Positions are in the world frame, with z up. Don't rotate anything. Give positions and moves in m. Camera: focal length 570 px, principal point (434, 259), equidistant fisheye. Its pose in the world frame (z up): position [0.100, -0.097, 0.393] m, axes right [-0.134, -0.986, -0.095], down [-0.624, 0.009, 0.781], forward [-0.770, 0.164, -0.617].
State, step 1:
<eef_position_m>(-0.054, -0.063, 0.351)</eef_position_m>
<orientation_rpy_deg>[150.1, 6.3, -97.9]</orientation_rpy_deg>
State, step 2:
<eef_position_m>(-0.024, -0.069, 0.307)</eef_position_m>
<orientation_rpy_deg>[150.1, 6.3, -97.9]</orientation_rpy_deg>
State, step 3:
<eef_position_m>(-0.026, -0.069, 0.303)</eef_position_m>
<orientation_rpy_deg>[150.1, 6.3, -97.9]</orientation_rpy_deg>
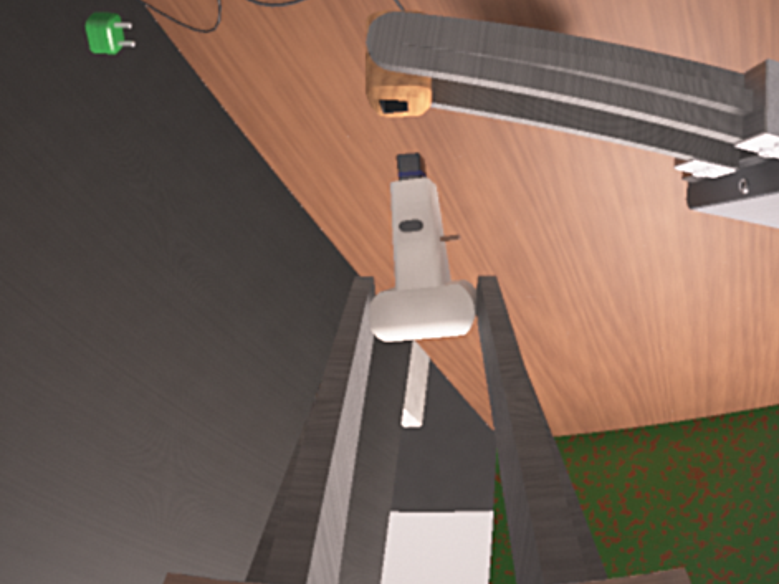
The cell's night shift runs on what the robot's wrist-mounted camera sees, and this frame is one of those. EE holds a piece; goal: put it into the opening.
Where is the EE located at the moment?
(-0.026, -0.069, 0.303)
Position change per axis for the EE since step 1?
(0.028, -0.006, -0.048)
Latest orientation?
[150.1, 6.3, -97.9]
